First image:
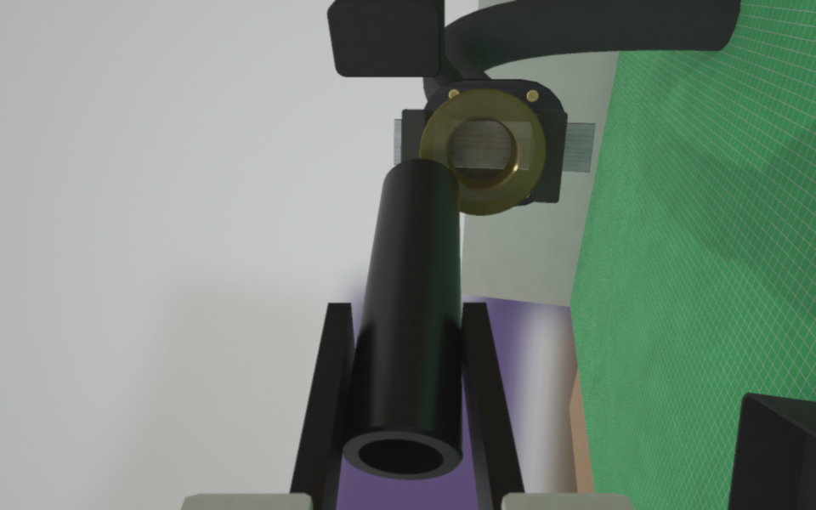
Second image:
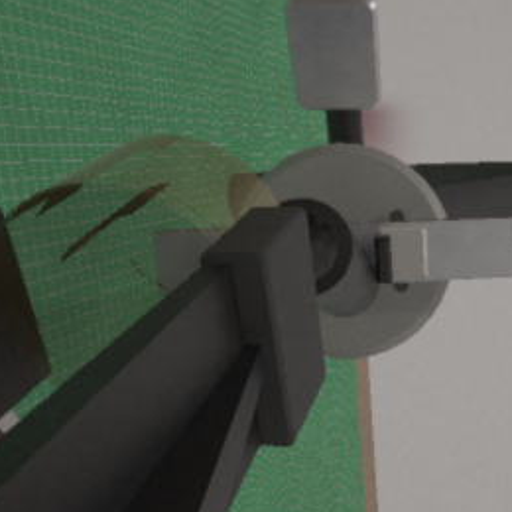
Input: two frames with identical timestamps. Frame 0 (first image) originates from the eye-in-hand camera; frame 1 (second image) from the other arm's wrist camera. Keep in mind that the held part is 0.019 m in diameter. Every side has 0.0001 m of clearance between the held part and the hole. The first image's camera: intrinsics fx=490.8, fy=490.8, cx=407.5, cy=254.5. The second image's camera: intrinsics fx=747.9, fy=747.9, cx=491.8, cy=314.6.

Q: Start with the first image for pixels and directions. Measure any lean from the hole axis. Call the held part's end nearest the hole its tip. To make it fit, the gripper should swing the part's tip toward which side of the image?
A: Right

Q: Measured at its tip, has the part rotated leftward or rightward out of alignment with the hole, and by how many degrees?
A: Leftward, 2°

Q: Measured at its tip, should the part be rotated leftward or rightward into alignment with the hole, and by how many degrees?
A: Rightward, 2°

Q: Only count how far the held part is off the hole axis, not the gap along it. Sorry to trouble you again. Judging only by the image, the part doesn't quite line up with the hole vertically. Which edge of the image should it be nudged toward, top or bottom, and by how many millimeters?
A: Top, 7.9 mm

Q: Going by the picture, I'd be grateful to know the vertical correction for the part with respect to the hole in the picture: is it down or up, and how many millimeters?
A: Up, 7.9 mm

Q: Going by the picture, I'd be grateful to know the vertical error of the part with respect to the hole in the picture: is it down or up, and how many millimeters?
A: Down, 7.9 mm

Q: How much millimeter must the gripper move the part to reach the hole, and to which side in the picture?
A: 14.9 mm to the right

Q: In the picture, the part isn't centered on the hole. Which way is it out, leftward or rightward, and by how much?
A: Leftward, 14.9 mm

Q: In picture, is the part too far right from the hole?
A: No

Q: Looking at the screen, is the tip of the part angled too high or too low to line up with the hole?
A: Too high

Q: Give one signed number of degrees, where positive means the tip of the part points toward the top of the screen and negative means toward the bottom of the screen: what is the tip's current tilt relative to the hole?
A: 30

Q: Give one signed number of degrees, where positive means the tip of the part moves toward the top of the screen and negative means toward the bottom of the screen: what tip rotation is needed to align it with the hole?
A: -30
